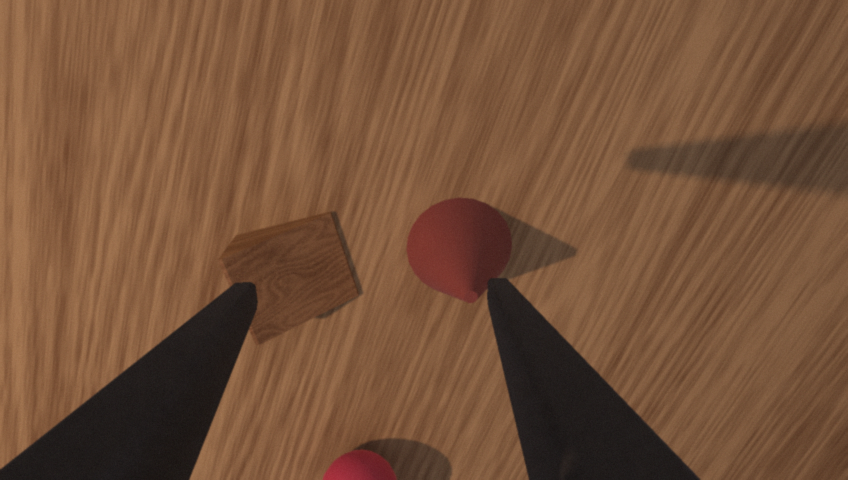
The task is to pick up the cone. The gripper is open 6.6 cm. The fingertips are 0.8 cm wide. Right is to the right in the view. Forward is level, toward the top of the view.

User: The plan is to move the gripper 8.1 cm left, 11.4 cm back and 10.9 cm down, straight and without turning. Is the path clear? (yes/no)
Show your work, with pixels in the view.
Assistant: Path of the gripper's tip: [372, 291] to [242, 382]
Height above the table: 14.5 cm to 3.6 cm
Nothing is in the way.
Answer: yes
